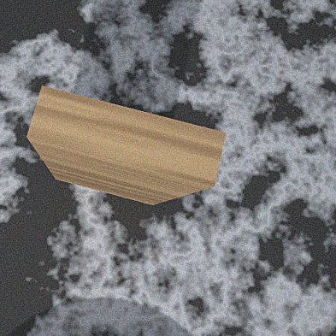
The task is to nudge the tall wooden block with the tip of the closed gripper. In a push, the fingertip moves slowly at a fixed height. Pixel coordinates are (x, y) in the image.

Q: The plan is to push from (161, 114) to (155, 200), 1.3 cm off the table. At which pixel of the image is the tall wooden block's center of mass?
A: (114, 163)

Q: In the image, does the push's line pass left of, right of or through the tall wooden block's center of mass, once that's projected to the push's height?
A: Right of it

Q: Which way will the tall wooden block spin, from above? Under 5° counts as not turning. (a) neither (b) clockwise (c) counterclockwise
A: b
